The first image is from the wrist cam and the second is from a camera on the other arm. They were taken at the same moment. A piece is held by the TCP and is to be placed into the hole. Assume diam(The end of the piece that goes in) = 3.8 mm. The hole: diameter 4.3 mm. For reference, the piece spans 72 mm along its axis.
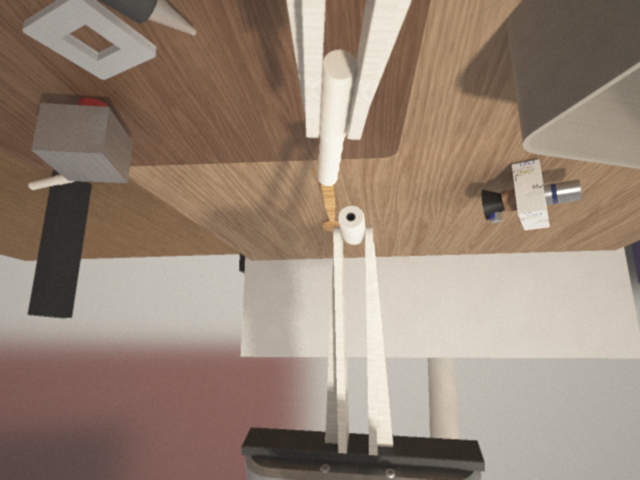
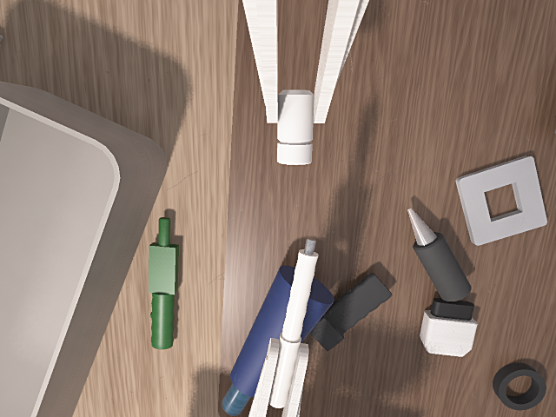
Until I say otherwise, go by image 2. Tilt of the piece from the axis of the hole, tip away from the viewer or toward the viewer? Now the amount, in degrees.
5° away
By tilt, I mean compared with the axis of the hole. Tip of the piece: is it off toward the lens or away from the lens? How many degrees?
Away from the lens, 5°
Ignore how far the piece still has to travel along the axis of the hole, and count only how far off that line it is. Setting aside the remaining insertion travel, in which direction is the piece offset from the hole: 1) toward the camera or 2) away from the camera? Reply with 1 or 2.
2
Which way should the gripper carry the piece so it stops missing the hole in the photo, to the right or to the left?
It should carry it to the left.
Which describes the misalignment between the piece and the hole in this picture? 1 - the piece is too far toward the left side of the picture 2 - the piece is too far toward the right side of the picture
2
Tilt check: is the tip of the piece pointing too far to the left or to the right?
right
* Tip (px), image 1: (326, 181)
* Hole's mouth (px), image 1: (350, 217)
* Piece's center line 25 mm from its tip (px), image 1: (330, 153)
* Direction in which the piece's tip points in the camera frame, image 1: [-0.03, 0.25, 0.97]
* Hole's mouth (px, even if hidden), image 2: (294, 162)
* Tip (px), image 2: (311, 239)
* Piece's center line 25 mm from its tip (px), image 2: (298, 299)
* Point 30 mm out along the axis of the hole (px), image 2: (292, 242)
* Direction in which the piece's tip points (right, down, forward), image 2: [0.18, -0.96, -0.20]
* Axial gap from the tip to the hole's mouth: 29.7 mm
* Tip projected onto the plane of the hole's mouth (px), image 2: (314, 161)
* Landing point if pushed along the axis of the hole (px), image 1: (335, 210)
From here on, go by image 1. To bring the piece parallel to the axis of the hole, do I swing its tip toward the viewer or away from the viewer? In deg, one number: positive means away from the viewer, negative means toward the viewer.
-6
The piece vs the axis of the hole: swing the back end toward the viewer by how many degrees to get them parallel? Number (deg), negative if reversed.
-6
